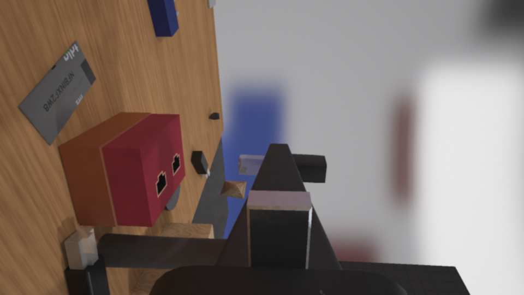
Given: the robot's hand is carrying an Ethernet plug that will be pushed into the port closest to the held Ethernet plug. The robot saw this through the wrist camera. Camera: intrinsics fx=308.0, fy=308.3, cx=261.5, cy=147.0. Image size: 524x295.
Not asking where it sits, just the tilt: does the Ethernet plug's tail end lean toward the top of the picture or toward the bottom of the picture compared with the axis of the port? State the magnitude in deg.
1° down
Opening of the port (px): (176, 164)
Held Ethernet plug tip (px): (239, 164)
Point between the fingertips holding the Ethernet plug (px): (278, 163)
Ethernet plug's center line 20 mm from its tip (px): (273, 166)
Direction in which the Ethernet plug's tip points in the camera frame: [-1.00, -0.05, 0.07]
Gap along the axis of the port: 37.9 mm
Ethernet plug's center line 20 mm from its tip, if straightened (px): (273, 165)
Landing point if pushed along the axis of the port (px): (176, 162)
